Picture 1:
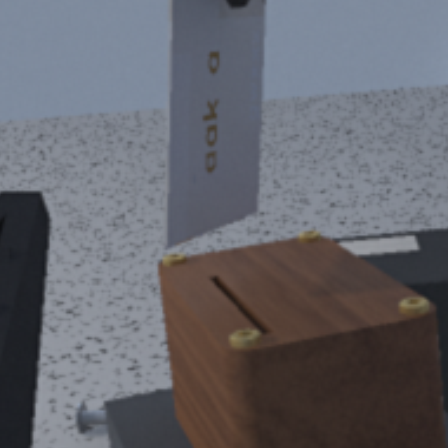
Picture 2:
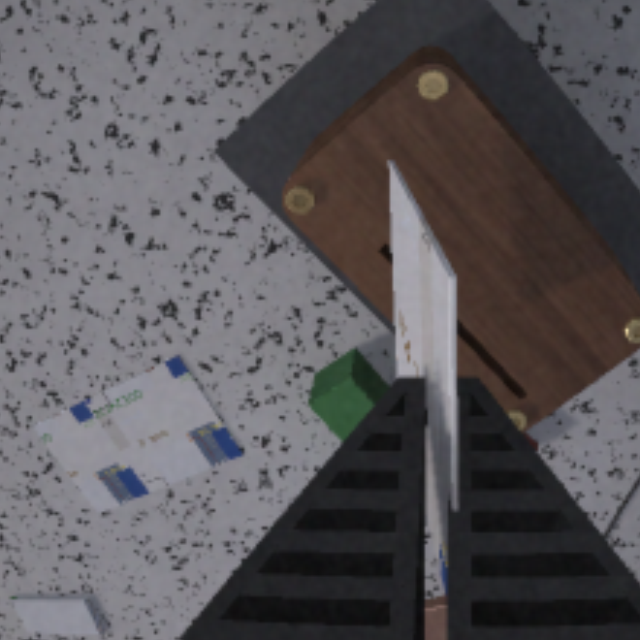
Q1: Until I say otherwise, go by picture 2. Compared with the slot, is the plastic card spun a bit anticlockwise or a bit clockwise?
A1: clockwise
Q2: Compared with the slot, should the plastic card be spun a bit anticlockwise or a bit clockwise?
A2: anticlockwise
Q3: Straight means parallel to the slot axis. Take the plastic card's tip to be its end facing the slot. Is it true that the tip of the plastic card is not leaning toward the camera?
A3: Yes
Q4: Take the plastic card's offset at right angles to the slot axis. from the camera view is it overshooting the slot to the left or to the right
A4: to the left
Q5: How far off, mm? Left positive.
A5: 14.6 mm
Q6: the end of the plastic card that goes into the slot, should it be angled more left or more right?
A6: right
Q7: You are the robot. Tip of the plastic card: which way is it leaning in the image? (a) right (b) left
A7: b
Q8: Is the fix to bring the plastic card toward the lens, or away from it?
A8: Away from the lens, 18.8 mm.
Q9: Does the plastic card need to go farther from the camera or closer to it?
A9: Farther from the camera, by 18.8 mm.
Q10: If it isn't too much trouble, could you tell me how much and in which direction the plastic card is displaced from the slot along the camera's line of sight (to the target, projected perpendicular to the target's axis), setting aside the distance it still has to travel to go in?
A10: 18.8 mm toward the camera
